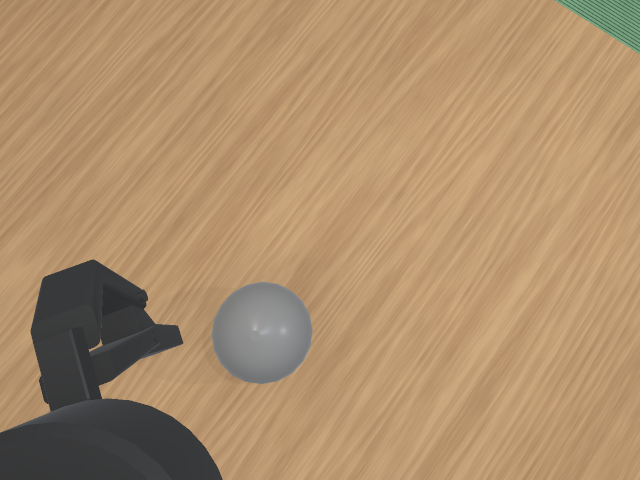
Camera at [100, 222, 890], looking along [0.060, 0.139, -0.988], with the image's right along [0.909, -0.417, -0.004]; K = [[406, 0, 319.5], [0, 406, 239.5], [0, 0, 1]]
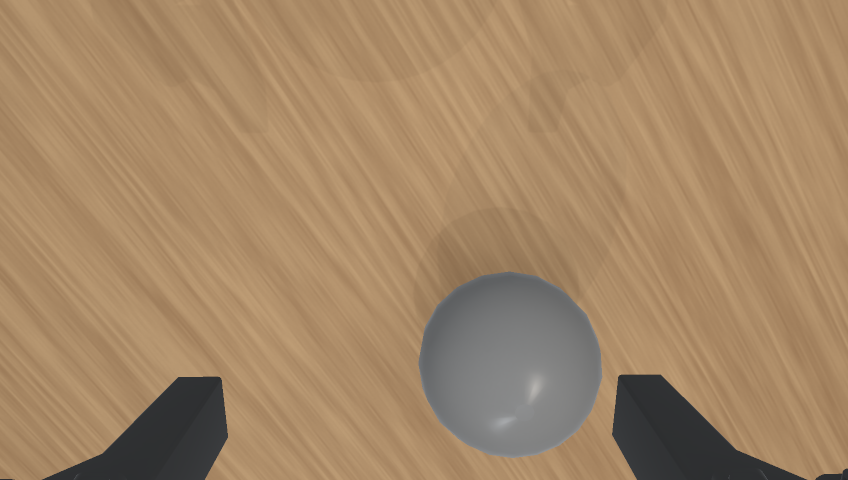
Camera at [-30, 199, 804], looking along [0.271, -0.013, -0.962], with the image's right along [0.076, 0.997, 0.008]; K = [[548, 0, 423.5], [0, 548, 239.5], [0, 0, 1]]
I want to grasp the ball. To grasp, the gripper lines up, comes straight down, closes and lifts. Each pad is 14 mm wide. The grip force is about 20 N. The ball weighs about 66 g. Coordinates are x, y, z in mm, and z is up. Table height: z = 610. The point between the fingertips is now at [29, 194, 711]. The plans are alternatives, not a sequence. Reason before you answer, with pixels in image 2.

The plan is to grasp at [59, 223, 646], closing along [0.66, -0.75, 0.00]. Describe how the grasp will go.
Open fingertips: [436, 439] and [607, 287]
Their height above the table: 36 mm
Way in: clear.
The fingers overlap it by 23 mm from their tips.
Width at the pads: 56 mm
Once gripped, the pads press on it about 10° from head-on.
Weight: about 66 g
Center of mass: [508, 361], 0 mm horizontally from the middle of where it's gripped
The pads can hold that.
Answer: It's held firmly, and lifts cleanly.

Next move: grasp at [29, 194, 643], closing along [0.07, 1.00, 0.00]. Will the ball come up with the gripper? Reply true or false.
Open fingertips: [299, 284] and [540, 283]
Their height above the table: 33 mm
Way in: a finger hits the ball at [549, 320].
Answer: false

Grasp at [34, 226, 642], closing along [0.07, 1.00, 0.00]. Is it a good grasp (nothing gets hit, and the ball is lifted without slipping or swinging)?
Open fingertips: [401, 289] and [639, 288]
Their height above the table: 32 mm
Way in: clear.
The fingers overlap it by 19 mm from their tips.
They only catch its edge, so the first finger pushes it aside.
Answer: No.
